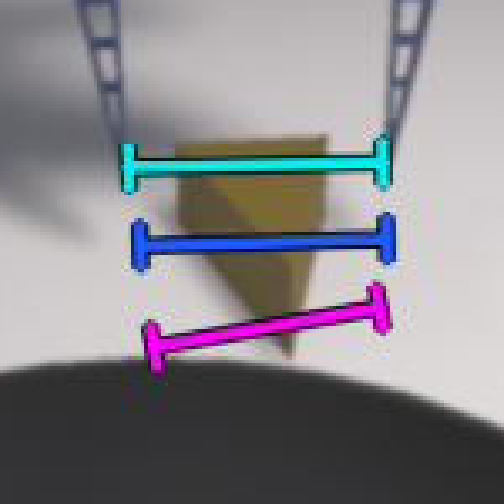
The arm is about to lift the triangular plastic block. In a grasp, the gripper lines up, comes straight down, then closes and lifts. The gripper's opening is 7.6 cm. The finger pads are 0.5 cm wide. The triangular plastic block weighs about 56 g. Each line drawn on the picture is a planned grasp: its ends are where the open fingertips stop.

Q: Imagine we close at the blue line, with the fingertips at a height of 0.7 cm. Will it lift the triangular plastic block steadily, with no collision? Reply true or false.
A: true
